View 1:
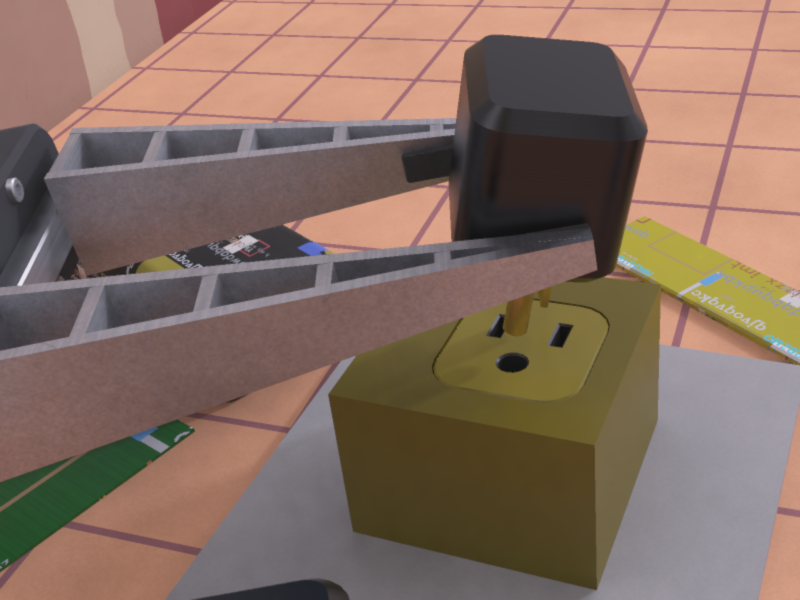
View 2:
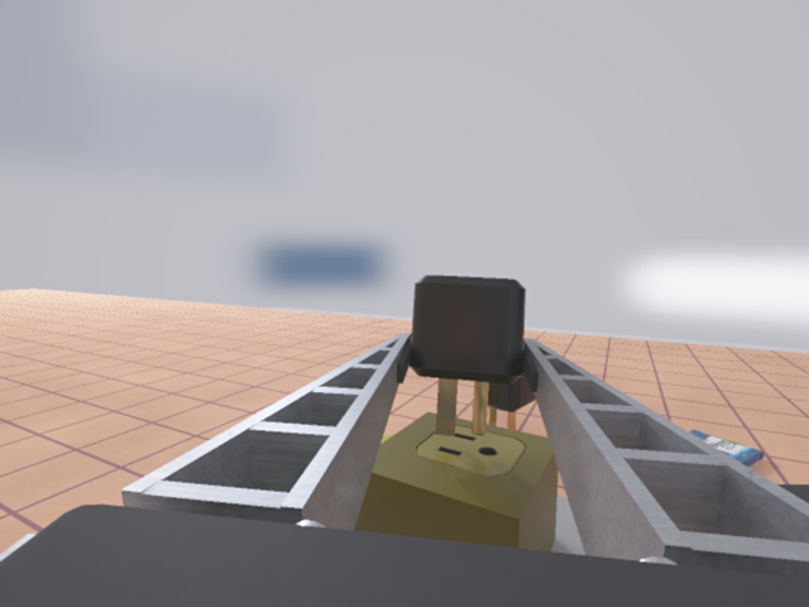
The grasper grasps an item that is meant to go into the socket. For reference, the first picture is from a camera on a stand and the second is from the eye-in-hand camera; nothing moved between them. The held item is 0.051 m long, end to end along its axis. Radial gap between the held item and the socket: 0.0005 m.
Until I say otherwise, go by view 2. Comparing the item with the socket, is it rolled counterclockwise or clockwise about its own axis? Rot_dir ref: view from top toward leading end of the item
Counterclockwise

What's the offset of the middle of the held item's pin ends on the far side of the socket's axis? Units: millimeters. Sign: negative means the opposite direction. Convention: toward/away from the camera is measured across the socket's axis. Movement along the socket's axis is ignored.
-1.3

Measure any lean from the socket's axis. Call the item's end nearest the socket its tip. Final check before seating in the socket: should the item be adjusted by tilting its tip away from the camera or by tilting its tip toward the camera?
It should be adjusted by tilting its tip 11° away from the camera.

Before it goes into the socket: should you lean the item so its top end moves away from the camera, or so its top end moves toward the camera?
toward

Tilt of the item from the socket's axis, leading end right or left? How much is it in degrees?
Left, 2°

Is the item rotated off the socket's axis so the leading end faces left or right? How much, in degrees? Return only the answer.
Left, 2°
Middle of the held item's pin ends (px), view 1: [512, 312]
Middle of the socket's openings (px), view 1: [521, 345]
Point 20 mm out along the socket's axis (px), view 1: [516, 259]
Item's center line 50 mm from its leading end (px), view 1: [553, 78]
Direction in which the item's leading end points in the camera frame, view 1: [-0.08, 0.81, 0.58]
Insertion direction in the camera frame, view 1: [0.11, 0.83, 0.55]
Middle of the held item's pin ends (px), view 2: [461, 432]
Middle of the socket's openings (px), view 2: [471, 447]
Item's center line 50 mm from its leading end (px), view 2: [469, 284]
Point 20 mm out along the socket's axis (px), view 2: [472, 389]
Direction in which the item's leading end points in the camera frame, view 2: [-0.07, 0.99, -0.08]
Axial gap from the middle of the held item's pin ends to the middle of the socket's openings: 5.5 mm
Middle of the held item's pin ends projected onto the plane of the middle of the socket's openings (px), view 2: [460, 448]
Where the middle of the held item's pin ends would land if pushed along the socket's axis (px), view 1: [514, 335]
